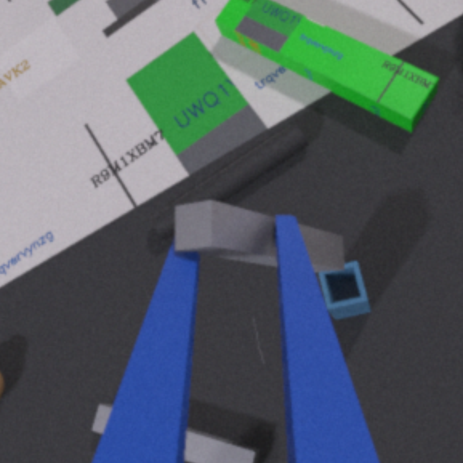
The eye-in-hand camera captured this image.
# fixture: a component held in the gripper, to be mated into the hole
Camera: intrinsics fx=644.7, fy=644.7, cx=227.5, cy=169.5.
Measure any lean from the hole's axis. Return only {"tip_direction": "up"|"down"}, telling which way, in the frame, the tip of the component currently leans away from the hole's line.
{"tip_direction": "up"}
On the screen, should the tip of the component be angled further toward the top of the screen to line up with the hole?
No
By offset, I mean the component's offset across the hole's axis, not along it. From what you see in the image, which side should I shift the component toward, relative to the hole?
The right
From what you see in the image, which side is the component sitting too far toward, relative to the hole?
The left
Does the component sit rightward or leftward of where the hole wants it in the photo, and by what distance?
Leftward, 1.2 mm
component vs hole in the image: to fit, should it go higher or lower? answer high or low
low
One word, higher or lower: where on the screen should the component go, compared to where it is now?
lower
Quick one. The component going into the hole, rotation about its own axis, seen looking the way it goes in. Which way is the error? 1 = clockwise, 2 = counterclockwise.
1
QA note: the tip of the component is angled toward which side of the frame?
Right
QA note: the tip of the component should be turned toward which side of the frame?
Left
